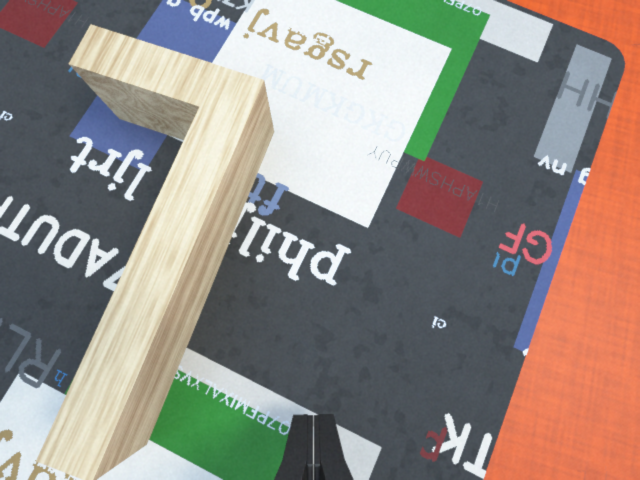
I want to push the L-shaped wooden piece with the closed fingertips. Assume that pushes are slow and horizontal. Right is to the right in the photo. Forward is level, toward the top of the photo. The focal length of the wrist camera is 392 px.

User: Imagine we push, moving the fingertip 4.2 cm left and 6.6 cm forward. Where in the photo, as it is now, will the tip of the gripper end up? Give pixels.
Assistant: [188, 212]

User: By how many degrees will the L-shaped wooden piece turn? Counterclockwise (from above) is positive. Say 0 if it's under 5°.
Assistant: 0
